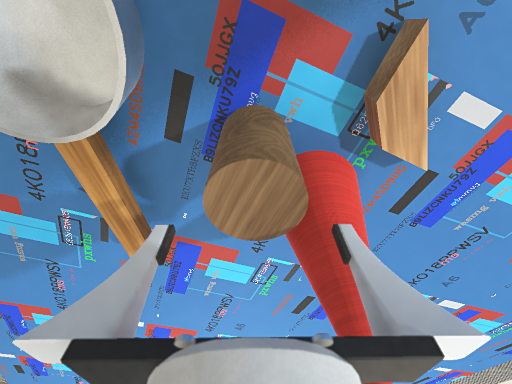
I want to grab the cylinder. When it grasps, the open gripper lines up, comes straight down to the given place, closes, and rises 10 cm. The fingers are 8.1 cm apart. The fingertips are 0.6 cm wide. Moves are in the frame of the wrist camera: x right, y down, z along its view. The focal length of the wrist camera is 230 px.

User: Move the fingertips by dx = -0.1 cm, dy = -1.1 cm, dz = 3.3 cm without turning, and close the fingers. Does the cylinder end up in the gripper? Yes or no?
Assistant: No
